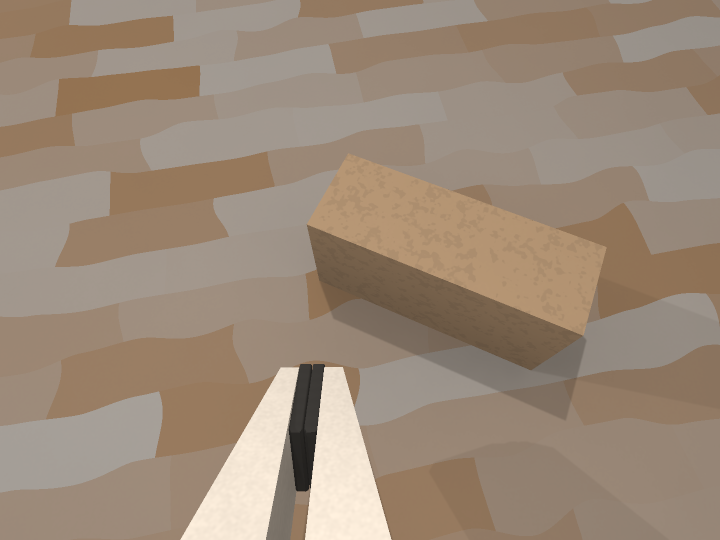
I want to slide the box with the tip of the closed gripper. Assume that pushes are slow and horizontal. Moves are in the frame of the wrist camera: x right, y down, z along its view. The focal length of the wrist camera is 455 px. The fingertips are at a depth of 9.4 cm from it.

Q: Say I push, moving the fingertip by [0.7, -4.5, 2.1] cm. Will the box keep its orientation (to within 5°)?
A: No.

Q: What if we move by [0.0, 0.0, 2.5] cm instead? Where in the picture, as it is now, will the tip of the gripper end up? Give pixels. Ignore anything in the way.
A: [324, 367]

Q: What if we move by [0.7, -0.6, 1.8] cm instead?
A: [349, 347]

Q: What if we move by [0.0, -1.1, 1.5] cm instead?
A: [321, 331]

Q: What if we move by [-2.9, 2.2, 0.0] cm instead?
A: [174, 498]

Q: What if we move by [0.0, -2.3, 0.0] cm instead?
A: [314, 281]
